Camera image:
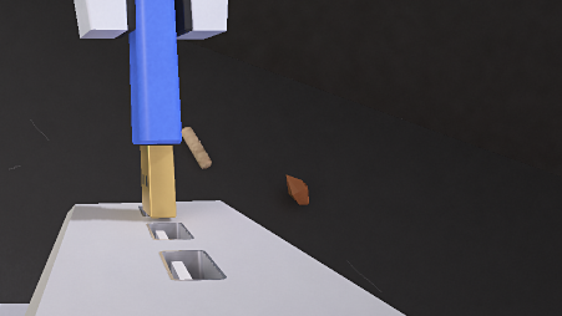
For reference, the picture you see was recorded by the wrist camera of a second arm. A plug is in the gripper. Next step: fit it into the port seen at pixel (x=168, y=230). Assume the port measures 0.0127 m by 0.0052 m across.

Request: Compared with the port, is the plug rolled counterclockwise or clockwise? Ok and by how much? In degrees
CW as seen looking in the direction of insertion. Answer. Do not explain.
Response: counterclockwise, 2°
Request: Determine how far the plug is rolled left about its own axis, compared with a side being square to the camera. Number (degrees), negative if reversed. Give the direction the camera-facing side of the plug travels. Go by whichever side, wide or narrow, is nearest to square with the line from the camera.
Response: -8
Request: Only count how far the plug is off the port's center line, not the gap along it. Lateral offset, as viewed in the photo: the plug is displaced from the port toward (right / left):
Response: Left
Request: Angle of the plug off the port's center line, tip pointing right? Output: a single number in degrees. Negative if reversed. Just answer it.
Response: 0
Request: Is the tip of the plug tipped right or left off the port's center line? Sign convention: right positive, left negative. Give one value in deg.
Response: 0
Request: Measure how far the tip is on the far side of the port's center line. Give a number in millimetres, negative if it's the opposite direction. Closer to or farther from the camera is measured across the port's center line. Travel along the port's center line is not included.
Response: 14
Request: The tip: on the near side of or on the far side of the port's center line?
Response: far side
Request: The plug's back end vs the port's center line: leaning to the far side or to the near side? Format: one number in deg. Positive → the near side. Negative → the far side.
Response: -2
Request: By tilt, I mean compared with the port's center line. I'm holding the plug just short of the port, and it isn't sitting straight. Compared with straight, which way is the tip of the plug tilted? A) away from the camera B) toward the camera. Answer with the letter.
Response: B
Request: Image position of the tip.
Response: (158, 213)
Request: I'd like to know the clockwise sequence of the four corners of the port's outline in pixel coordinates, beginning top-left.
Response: (148, 223), (179, 223), (192, 239), (155, 240)
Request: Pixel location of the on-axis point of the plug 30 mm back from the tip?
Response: (151, 48)
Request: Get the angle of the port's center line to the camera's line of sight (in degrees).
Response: 80°
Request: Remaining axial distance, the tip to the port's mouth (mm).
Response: 0 mm
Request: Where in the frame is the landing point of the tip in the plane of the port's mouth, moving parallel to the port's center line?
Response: (158, 215)
